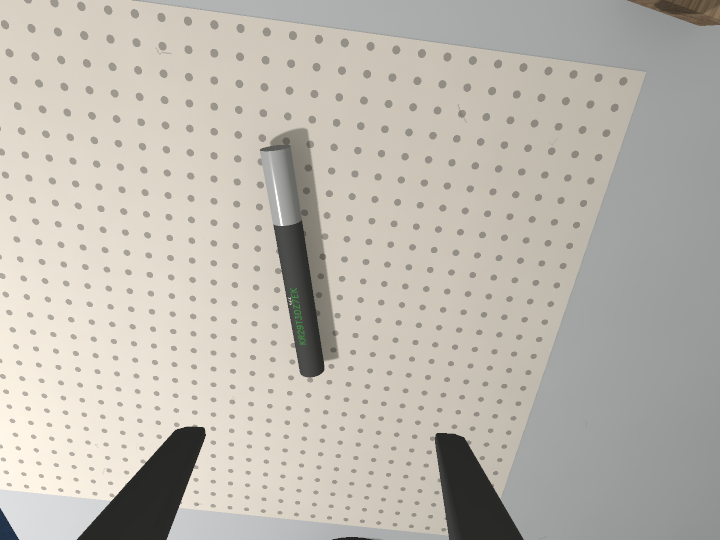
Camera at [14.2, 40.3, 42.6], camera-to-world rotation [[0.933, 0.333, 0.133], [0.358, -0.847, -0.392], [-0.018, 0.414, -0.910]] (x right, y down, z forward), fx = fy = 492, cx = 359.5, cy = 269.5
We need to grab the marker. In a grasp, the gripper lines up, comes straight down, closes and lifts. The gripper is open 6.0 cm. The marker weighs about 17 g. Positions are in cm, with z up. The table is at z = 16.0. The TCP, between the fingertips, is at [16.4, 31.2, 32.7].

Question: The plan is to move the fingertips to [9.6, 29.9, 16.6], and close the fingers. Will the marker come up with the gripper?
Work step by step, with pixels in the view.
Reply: Open fingertips: [168, 205] and [277, 207]
Their height above the table: 0.6 cm
Way in: a finger hits the marker at [281, 210].
Answer: No.
